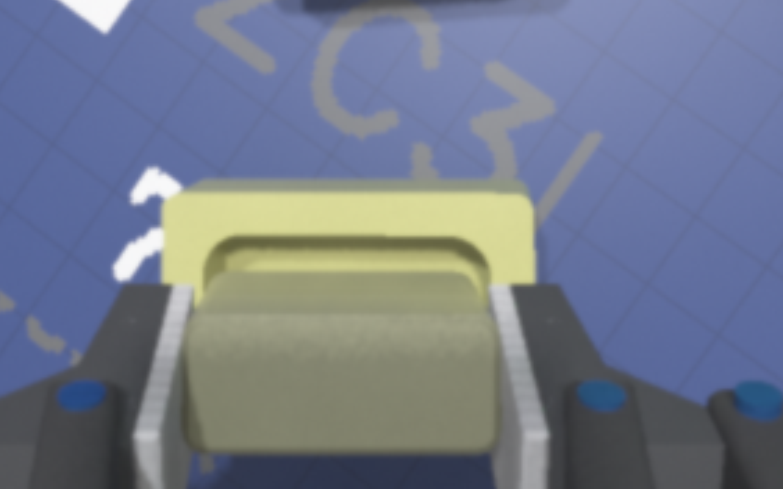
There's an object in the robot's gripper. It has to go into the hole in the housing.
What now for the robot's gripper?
Tilt the object's tail end 7° to the left, pivoting on its leading end. Then guide it straight in.
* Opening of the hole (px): (345, 311)
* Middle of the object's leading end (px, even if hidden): (341, 328)
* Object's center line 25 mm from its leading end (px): (341, 378)
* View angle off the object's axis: 12°
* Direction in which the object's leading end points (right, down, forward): [0.00, 0.07, 1.00]
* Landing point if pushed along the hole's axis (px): (353, 306)
